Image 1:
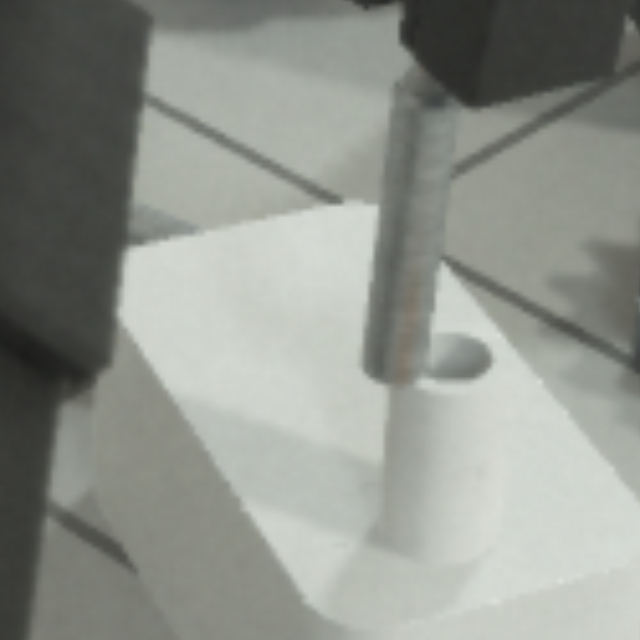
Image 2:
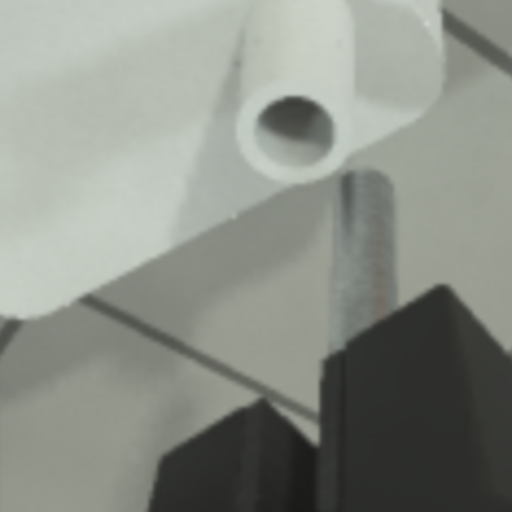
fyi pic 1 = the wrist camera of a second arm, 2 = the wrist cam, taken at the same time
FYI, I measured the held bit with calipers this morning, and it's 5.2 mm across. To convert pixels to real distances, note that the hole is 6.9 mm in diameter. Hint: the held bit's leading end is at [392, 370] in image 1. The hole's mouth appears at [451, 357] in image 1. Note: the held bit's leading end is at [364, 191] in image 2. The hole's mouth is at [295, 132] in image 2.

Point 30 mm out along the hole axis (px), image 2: [284, 369]
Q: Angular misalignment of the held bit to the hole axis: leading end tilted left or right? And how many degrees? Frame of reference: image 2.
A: 0.5° right
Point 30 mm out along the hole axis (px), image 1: [475, 37]
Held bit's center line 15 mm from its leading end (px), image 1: [412, 212]
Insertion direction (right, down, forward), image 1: [-0.07, 0.88, 0.47]
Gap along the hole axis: 2.3 mm
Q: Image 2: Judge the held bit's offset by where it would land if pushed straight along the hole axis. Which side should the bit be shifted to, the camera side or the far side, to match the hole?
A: The camera side, 4.1 mm.
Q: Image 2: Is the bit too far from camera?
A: Yes
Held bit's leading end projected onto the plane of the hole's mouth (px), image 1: [391, 394]
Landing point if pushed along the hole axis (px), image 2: [364, 176]
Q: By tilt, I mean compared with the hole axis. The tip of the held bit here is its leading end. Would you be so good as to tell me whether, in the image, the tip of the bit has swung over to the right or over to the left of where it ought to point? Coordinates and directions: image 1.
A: It has swung 2.7° over to the left.
